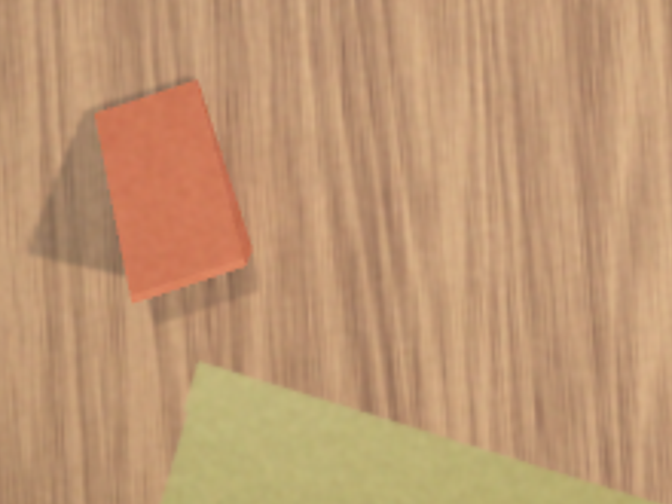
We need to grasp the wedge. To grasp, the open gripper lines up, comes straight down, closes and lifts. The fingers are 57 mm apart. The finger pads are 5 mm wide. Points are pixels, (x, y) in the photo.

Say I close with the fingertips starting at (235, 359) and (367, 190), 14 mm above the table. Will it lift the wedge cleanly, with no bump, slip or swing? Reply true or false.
false
